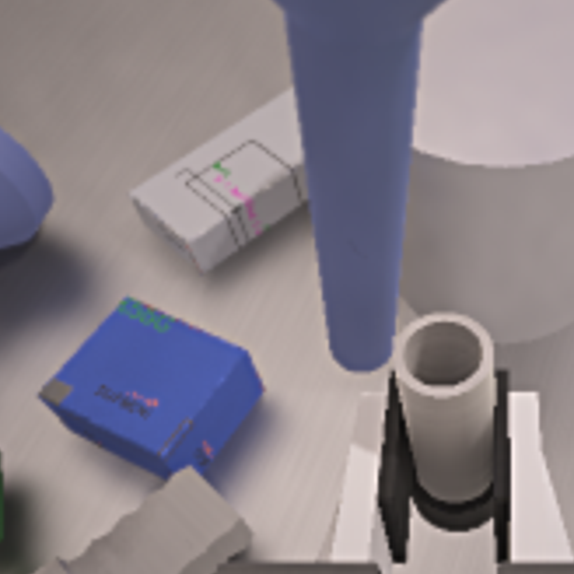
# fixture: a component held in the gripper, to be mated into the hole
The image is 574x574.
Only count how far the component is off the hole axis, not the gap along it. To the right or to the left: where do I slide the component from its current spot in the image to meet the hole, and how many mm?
To the right, 8.3 mm

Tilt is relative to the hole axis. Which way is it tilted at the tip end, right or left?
left

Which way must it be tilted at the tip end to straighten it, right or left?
right

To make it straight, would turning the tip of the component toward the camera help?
Yes

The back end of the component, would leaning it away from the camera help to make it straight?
Yes

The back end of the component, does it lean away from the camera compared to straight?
No

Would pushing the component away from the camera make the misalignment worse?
No

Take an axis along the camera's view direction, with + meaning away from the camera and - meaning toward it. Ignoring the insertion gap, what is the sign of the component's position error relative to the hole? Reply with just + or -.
-

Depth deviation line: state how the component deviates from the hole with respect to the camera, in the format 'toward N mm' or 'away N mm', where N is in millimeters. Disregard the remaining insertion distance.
toward 3.7 mm
